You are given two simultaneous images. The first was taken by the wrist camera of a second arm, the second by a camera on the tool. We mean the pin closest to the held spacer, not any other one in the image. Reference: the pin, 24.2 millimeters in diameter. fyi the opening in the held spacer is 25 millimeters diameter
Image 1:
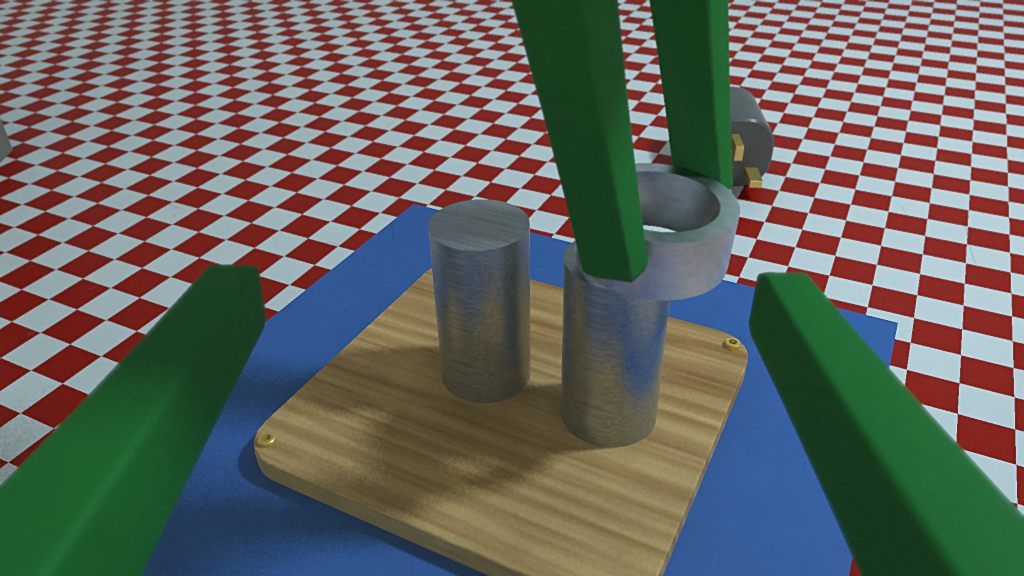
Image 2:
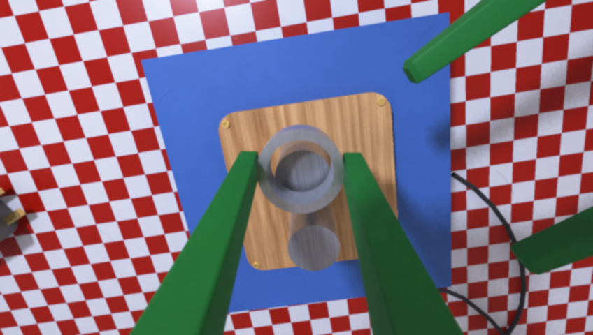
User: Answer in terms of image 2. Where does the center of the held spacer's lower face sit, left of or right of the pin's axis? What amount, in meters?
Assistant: Left, 0.001 m

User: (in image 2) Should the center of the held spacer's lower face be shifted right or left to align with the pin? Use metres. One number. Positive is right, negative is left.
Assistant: 0.001

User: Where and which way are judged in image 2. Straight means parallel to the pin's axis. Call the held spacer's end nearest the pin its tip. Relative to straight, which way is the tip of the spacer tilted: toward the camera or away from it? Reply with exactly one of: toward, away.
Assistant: away

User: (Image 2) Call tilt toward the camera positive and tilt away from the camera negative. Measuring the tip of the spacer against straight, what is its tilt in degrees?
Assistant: -3°

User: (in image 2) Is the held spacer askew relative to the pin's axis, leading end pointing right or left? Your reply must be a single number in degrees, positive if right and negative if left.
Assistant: 0

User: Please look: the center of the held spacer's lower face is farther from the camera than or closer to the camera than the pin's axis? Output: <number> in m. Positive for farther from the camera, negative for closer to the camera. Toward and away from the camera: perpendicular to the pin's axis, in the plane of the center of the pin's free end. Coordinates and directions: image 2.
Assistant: -0.007

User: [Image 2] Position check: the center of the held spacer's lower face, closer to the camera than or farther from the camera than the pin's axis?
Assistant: Closer
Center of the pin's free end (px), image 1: (618, 258)
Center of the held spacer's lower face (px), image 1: (650, 255)
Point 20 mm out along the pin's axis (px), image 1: (624, 176)
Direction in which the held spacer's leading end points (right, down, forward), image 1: [-0.03, 0.81, 0.59]
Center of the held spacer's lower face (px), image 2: (300, 163)
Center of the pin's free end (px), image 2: (302, 177)
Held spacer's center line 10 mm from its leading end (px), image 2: (300, 170)
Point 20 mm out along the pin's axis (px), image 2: (303, 195)
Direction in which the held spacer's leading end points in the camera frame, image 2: [0.01, -0.23, 0.97]
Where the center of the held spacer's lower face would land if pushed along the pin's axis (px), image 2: (300, 161)
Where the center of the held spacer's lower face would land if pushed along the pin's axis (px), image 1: (649, 266)

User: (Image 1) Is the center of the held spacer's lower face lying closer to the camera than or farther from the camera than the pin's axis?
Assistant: Closer

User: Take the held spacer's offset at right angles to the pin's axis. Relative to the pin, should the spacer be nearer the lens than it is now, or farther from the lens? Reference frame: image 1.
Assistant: Farther
